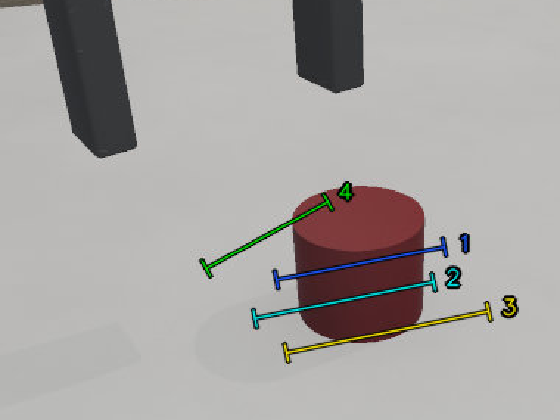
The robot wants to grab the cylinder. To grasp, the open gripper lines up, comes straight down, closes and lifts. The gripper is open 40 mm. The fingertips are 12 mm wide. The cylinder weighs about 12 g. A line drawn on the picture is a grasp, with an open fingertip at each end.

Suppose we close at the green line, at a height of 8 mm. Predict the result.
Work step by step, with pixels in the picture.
Open fingertips: [206, 268] and [327, 202]
Way in: clear.
Between the pads: nothing. They close 9 mm to the side of it.
Answer: The fingers miss it, and close on air.
